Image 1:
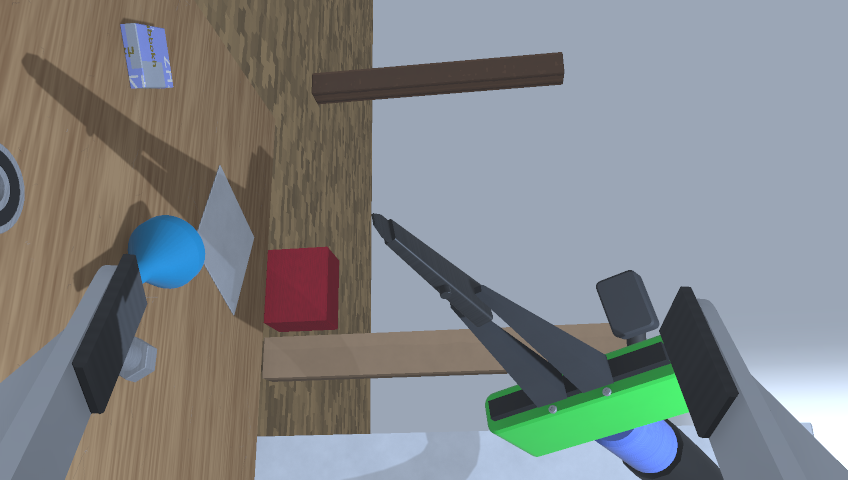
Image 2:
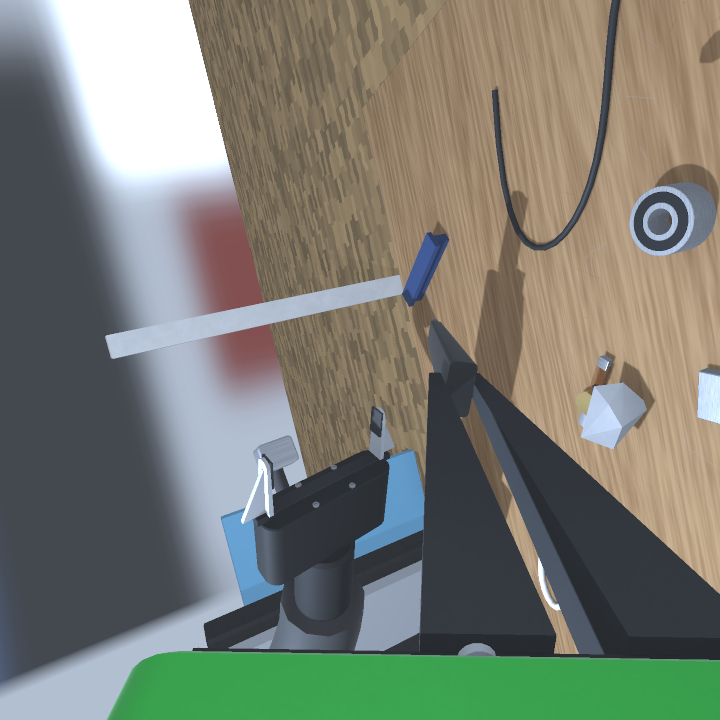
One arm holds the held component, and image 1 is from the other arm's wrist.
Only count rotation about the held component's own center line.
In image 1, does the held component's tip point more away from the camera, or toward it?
toward
